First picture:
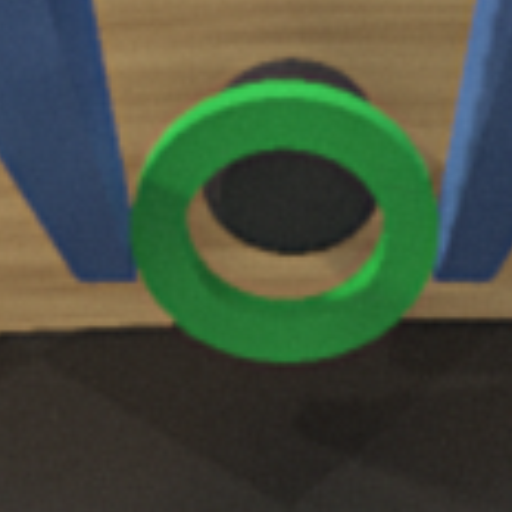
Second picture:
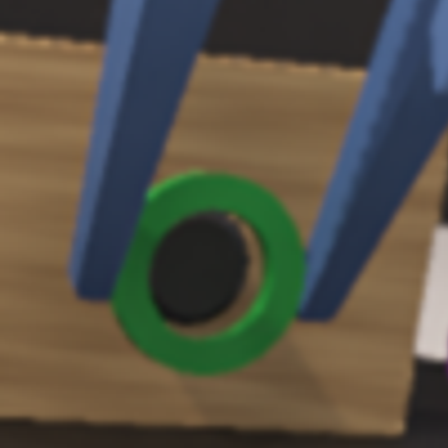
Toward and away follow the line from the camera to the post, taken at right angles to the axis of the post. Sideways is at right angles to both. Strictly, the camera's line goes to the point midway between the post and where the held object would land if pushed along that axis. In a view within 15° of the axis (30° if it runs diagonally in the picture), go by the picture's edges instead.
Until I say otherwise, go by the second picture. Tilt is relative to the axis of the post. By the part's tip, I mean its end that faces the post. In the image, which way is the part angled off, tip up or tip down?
Tip down
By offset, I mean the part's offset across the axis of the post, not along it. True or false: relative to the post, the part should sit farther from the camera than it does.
True
